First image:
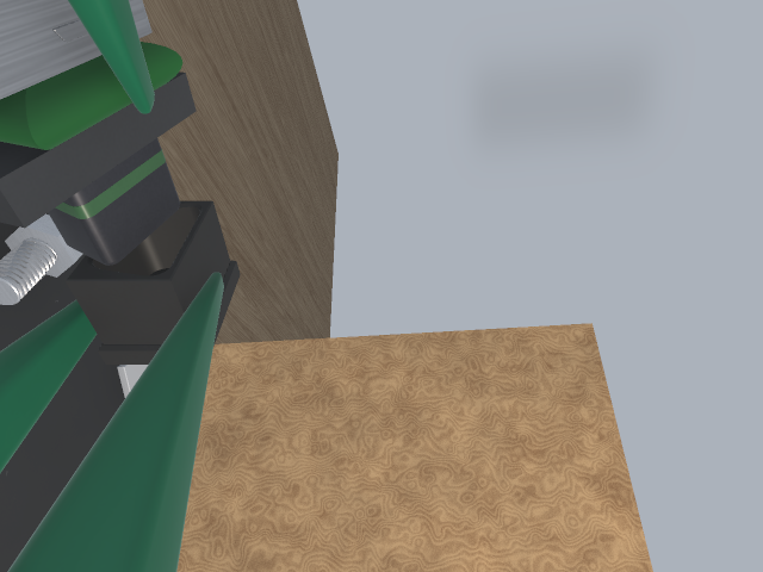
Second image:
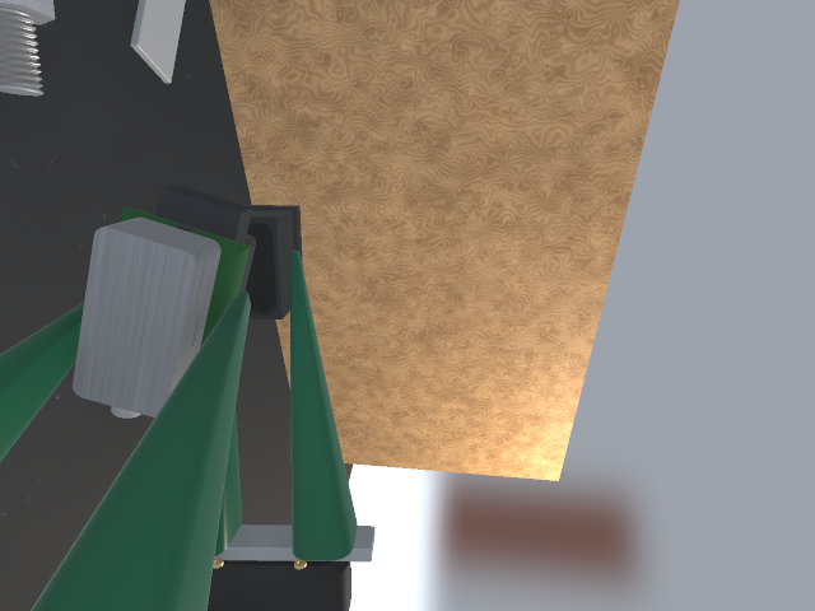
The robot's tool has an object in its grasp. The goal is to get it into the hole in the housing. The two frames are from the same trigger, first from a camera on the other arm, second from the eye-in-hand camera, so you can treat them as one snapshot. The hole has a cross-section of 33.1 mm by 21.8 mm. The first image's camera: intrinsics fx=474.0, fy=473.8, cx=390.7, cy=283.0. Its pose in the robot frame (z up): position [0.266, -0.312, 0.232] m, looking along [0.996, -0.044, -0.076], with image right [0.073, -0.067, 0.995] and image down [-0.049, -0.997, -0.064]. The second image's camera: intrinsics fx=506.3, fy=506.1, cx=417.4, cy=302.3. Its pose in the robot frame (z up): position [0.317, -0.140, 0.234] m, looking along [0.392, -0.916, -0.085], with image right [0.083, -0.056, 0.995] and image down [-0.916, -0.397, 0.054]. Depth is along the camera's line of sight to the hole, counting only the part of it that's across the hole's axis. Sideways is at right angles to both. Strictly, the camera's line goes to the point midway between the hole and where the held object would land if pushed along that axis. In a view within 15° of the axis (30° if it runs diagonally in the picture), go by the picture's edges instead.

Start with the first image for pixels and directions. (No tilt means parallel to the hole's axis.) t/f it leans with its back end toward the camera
true
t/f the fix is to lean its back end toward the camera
false
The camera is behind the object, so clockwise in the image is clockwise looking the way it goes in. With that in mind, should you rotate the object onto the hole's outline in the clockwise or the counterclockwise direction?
Rotate it in the counterclockwise direction.
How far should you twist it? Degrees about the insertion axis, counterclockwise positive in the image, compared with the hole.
+17.6
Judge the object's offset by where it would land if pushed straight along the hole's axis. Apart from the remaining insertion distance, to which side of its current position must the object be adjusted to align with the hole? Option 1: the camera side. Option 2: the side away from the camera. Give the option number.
1
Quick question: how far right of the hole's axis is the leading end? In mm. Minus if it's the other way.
-4.6
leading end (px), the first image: (123, 228)
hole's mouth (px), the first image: (146, 235)
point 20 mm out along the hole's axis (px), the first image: (119, 171)
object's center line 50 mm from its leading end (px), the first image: (31, 33)
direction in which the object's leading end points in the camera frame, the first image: [-0.01, 0.73, 0.69]
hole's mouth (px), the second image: (242, 269)
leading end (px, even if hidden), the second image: (223, 268)
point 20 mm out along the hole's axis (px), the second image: (221, 282)
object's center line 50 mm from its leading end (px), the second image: (155, 312)
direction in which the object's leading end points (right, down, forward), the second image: [-0.01, -0.30, 0.95]
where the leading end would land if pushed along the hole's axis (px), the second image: (225, 267)
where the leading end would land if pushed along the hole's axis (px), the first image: (126, 234)
